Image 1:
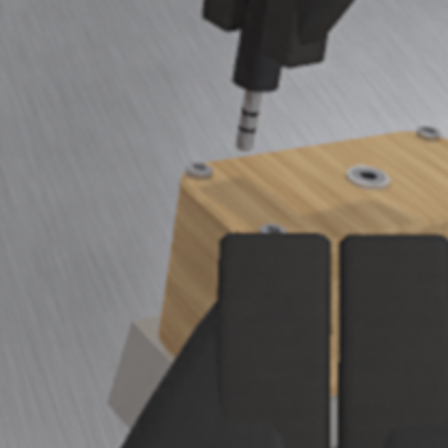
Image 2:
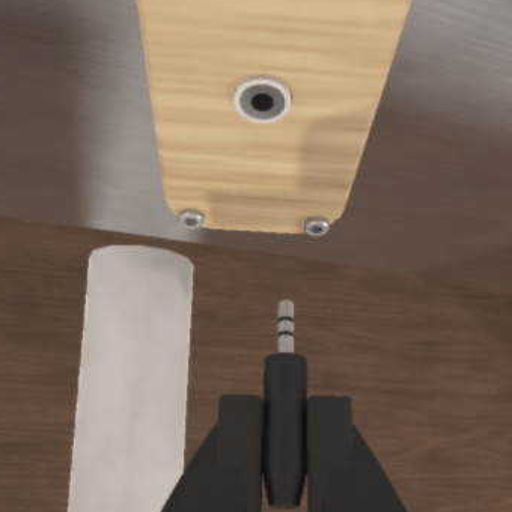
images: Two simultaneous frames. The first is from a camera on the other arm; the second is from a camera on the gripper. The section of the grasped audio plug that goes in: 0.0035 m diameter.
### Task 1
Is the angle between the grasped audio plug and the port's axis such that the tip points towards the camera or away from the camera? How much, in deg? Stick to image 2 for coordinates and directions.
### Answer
Away, 1°

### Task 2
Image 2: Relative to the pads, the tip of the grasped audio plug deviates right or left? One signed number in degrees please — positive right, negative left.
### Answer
0

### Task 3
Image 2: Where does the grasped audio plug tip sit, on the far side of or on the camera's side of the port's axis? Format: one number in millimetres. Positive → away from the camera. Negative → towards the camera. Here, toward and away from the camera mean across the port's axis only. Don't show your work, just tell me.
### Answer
41.8

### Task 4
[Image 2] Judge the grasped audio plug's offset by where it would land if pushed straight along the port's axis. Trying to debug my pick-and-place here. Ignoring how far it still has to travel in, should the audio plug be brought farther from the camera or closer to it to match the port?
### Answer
Closer

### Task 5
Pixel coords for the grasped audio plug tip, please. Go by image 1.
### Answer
(243,149)

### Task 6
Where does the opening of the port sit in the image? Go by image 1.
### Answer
(368,175)

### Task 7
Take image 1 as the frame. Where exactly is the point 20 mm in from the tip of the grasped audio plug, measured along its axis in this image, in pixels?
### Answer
(260,54)

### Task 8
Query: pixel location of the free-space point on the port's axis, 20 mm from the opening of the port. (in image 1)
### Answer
(385,92)

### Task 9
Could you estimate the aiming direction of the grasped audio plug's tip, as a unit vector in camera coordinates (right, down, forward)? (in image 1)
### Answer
[-0.17, 0.91, 0.38]

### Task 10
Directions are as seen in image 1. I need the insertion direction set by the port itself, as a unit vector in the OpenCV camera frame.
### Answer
[-0.16, 0.90, 0.40]

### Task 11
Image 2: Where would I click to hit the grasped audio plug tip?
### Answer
(286,302)

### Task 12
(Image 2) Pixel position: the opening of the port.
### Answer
(262,102)

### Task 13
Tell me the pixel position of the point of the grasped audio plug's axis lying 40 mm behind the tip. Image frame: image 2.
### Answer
(284,483)

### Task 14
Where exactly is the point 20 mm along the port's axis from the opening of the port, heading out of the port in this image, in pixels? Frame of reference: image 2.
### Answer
(259,200)

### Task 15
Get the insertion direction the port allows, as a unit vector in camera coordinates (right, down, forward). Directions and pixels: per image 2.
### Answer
[0.02, -0.92, 0.38]

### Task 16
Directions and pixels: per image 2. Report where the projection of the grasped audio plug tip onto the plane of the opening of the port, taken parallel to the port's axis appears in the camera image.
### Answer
(286,240)

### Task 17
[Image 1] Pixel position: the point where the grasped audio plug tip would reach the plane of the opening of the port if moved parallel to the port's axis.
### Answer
(231,223)
